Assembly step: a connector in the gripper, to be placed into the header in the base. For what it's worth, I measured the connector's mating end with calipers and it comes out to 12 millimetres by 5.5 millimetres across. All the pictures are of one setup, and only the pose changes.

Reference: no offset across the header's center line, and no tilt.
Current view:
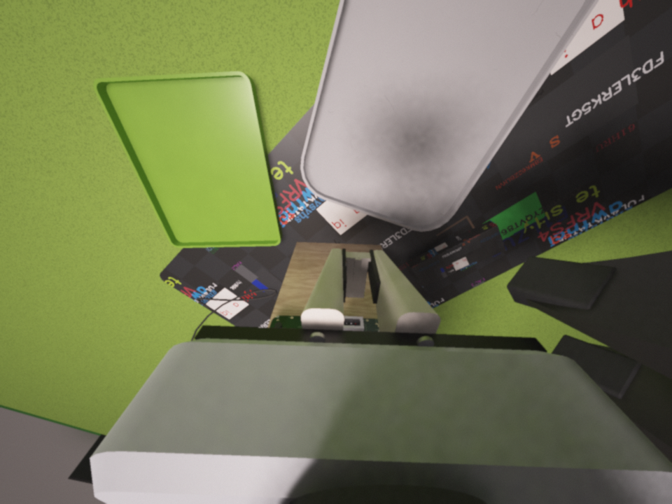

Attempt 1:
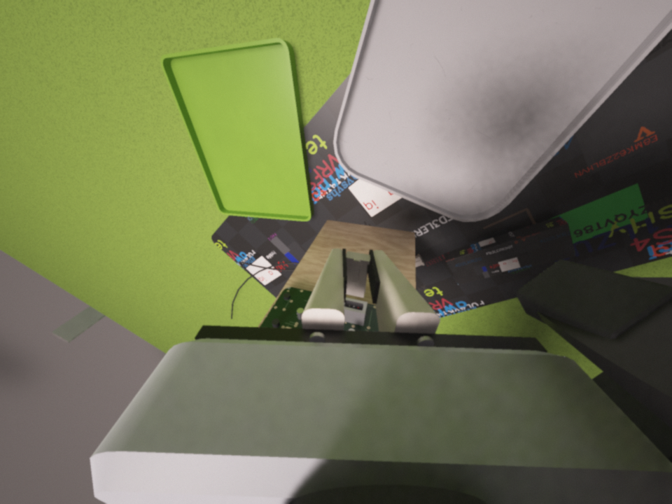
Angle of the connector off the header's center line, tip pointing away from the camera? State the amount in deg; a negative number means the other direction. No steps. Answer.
0

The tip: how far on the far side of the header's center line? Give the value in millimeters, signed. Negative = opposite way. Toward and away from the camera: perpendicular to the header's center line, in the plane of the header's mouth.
0.0
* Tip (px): (355, 292)
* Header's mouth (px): (353, 305)

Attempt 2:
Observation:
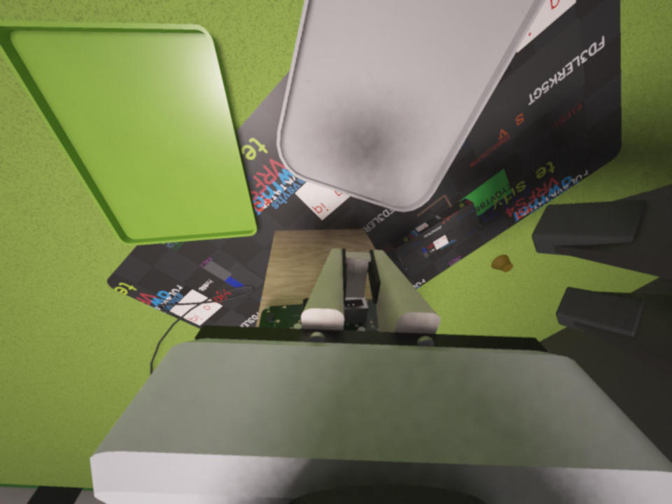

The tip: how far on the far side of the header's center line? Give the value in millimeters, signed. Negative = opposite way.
2.0
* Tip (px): (354, 294)
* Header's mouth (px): (353, 302)

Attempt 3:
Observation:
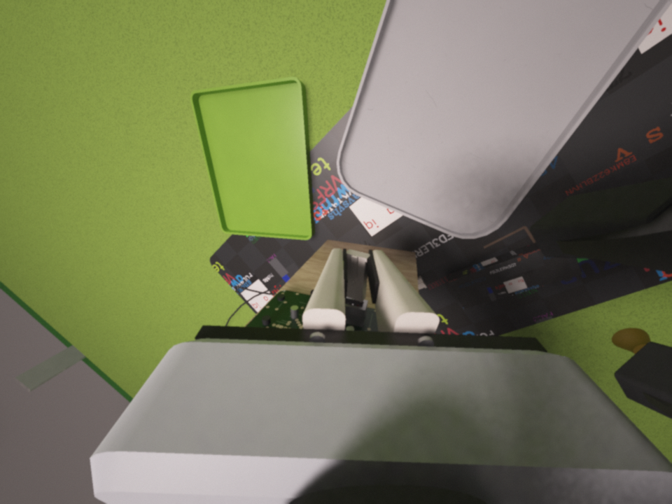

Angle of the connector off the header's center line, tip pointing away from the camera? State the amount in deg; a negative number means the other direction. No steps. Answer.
2

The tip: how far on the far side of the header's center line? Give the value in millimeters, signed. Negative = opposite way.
1.7
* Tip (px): (355, 296)
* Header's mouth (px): (353, 302)

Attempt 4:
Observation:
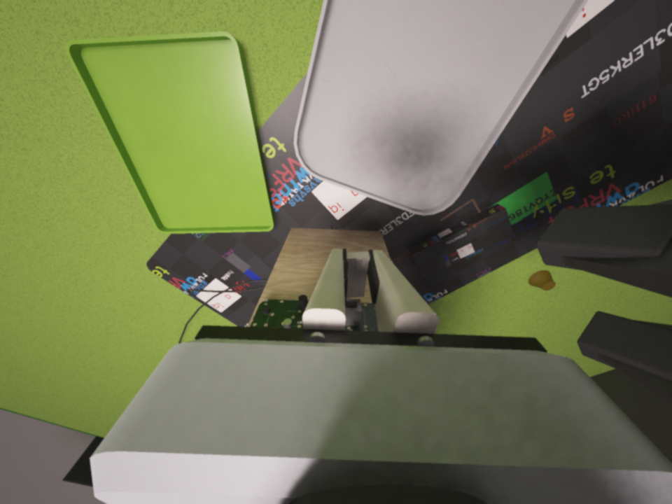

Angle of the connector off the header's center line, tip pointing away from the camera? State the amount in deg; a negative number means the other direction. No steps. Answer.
0

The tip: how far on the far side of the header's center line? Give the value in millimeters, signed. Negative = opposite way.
6.3
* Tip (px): (353, 294)
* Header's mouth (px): (347, 304)
